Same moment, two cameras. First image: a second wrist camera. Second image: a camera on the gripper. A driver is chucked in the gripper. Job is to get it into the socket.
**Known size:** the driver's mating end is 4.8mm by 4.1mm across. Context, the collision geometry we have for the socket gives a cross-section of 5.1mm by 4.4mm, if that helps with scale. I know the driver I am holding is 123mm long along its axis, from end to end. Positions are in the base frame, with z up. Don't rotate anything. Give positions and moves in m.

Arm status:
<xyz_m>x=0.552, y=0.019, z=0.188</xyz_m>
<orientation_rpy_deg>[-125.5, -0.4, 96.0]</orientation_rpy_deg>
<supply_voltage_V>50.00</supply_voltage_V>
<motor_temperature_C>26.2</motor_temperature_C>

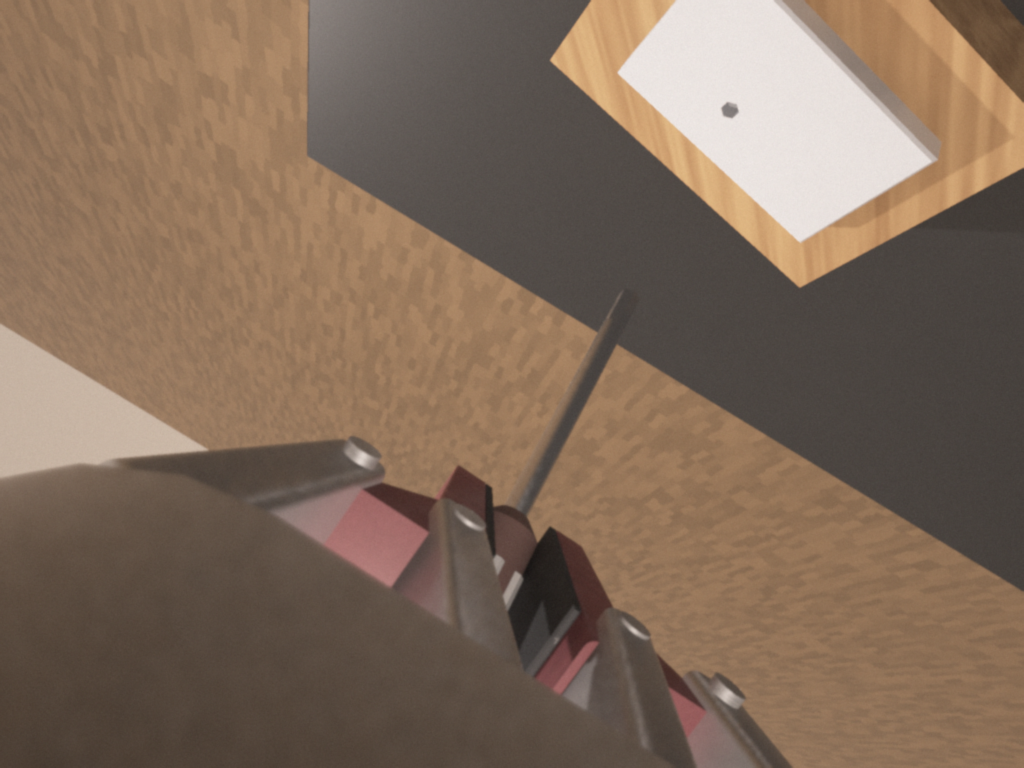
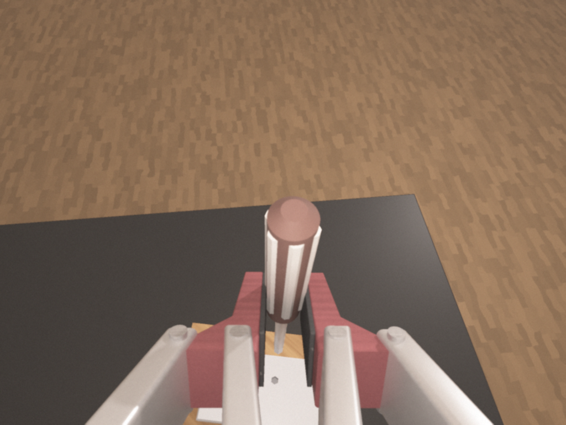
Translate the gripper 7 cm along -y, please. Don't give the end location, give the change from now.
x=0.000, y=-0.070, z=0.000
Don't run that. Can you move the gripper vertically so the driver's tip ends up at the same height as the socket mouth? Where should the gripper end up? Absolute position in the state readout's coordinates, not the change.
x=0.552, y=0.019, z=0.111
